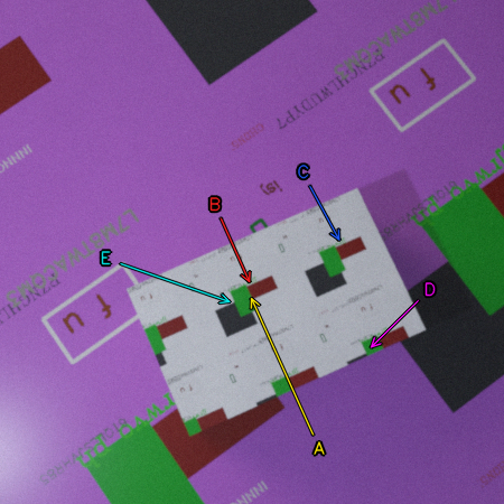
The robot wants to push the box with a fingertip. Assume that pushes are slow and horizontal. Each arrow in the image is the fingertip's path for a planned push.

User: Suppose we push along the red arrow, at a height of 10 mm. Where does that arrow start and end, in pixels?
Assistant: From [220, 218] to [249, 281]

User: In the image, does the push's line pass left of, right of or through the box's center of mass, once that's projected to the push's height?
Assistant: Through it

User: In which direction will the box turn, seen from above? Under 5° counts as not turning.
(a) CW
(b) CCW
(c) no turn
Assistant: c
